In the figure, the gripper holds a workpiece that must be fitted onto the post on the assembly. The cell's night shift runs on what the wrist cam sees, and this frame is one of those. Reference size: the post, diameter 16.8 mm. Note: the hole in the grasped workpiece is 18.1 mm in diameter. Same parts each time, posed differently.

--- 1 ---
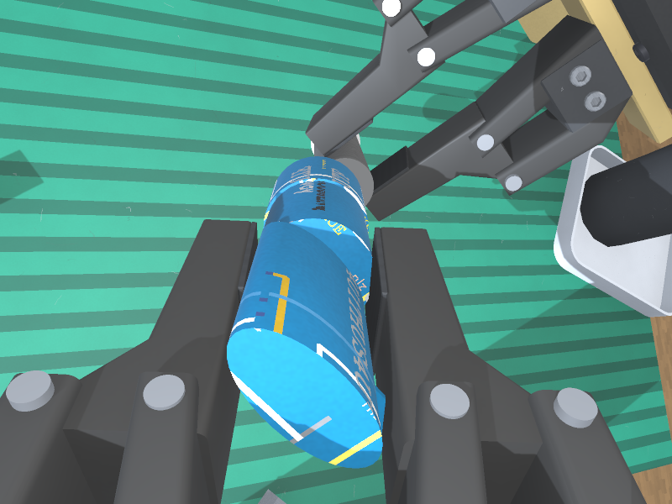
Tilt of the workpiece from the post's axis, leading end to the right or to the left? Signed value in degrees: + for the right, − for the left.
+1
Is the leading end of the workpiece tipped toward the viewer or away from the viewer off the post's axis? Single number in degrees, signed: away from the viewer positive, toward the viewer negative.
0
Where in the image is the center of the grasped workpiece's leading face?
(317, 200)
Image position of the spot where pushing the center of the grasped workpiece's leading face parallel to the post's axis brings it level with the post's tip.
(316, 186)
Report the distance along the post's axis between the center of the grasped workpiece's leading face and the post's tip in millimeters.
12.7 mm

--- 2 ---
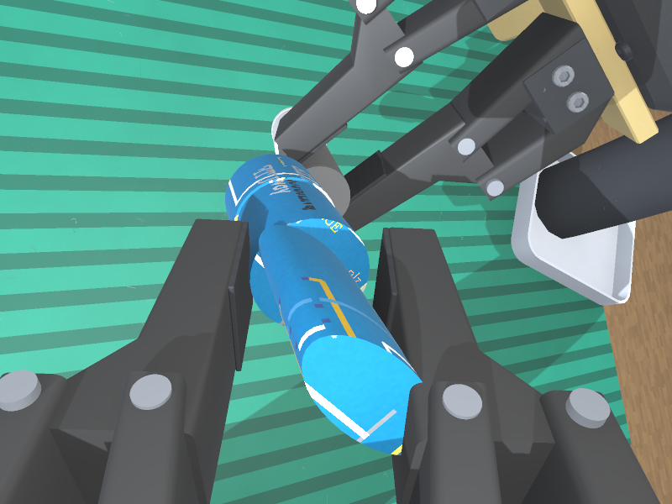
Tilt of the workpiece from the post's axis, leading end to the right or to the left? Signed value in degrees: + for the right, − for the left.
-7
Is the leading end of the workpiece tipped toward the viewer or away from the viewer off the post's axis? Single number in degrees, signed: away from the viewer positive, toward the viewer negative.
-2
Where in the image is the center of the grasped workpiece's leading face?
(271, 199)
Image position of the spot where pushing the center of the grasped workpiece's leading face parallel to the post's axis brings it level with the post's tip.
(271, 197)
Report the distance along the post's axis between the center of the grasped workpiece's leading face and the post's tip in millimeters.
1.7 mm

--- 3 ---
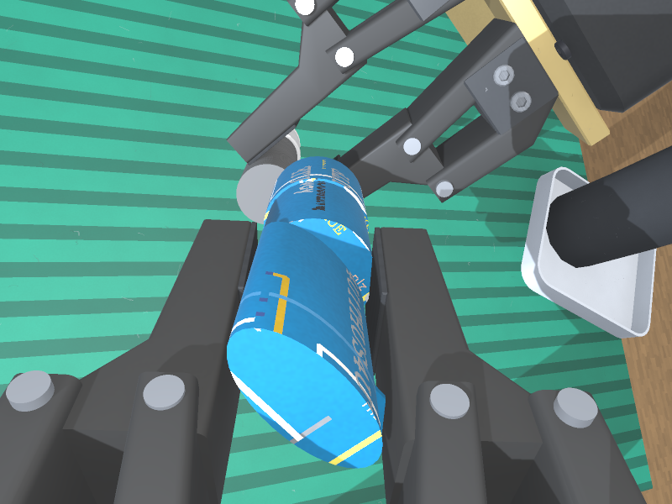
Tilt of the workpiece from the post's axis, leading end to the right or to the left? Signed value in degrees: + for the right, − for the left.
+3
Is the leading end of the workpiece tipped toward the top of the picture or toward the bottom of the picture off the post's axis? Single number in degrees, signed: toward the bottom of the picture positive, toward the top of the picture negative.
-3
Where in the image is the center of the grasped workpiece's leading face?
(317, 200)
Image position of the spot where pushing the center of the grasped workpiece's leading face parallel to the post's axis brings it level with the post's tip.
(316, 195)
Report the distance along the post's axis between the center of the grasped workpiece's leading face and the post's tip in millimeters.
Can't tell exactly when looking along the axis: probably 0 to 9 mm. A look from the side would settle it.

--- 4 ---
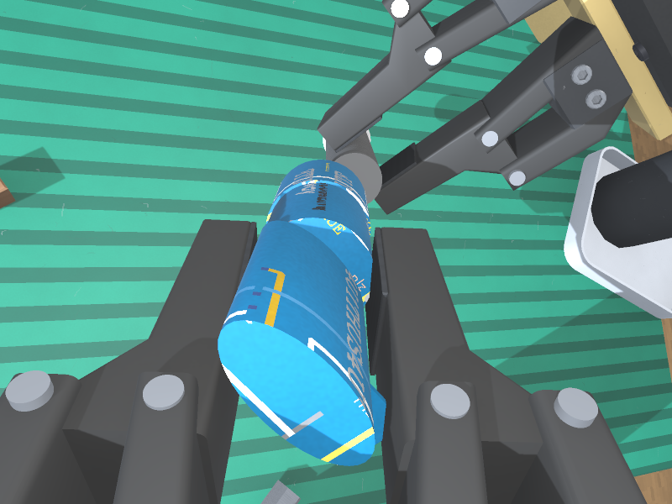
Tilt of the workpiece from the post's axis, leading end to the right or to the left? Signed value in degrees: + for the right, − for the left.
+1
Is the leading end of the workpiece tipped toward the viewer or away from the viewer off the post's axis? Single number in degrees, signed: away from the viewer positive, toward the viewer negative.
+1
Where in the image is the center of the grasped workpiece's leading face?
(321, 204)
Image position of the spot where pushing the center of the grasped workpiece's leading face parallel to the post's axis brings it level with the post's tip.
(321, 182)
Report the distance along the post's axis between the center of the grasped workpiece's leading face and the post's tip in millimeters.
20.0 mm

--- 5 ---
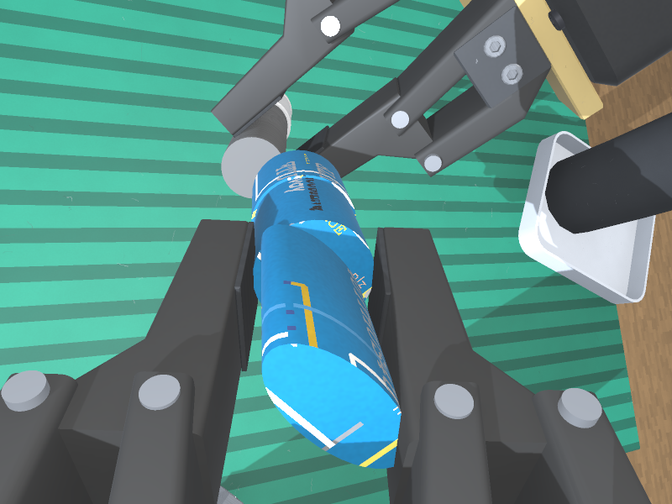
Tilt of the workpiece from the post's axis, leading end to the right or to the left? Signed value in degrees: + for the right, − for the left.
-4
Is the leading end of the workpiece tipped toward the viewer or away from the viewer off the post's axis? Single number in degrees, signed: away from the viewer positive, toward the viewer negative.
-1
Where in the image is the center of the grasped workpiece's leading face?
(298, 194)
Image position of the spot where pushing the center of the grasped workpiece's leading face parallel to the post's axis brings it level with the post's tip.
(298, 186)
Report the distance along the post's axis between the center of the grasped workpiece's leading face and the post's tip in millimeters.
6.8 mm

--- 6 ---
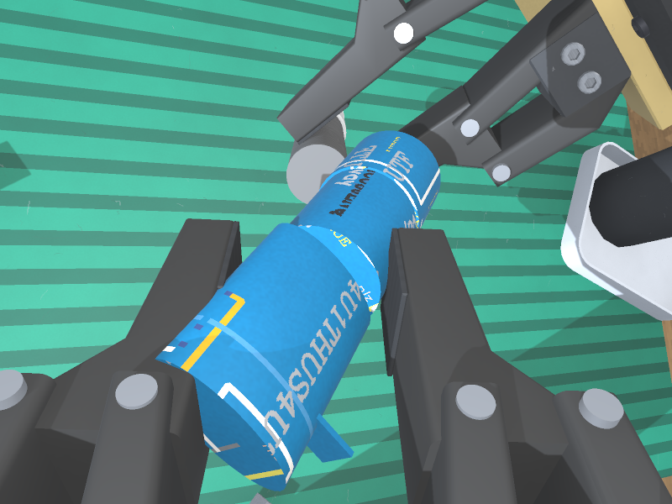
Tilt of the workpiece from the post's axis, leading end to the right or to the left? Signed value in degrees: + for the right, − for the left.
+25
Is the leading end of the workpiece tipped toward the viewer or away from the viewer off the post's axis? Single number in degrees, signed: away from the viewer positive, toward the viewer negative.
-7
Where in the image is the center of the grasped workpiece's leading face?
(393, 175)
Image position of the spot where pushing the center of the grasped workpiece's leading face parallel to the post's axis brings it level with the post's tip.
(390, 167)
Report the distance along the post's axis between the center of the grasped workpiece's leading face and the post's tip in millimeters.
8.0 mm

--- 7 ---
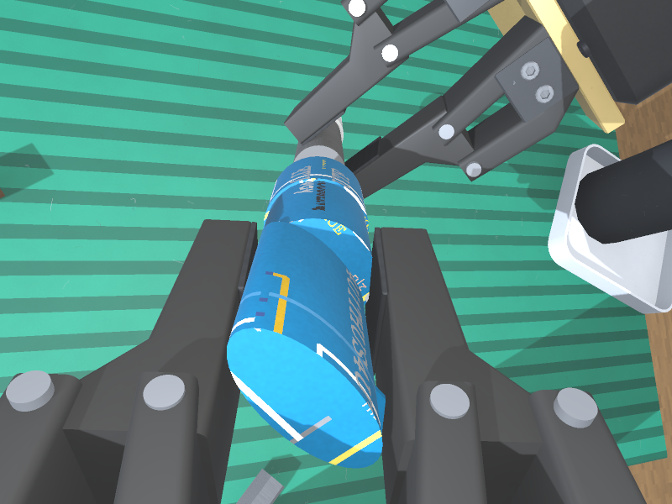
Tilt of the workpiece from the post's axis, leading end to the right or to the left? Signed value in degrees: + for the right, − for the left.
0
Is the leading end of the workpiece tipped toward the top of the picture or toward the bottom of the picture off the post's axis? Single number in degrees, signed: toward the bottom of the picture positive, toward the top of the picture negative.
0
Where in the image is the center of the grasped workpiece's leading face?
(317, 200)
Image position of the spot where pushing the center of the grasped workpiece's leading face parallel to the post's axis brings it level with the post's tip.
(318, 172)
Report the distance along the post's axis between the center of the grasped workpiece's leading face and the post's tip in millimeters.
Can't tell exactly when looking along the axis: probably 14 to 32 mm. A look from the side would settle it.

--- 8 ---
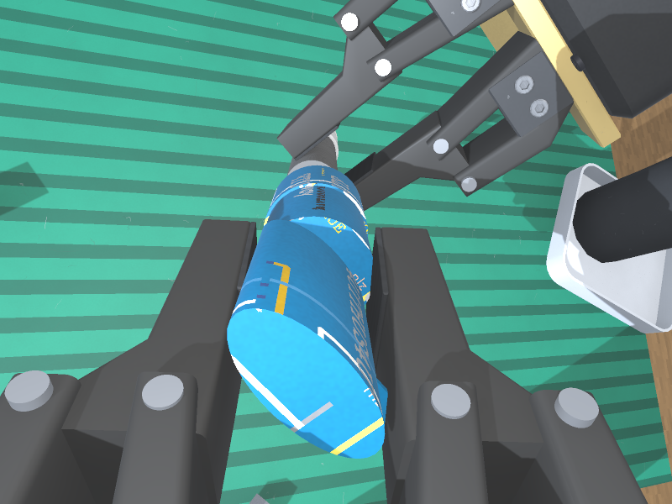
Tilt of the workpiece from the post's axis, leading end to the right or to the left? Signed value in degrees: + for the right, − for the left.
0
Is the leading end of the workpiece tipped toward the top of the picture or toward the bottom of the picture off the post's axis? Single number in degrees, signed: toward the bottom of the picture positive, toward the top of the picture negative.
+1
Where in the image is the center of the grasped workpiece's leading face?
(316, 209)
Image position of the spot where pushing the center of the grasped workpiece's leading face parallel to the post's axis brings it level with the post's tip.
(318, 186)
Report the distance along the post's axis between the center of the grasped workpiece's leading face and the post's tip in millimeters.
Can't tell exactly when looking along the axis: probably 11 to 28 mm. A look from the side would settle it.
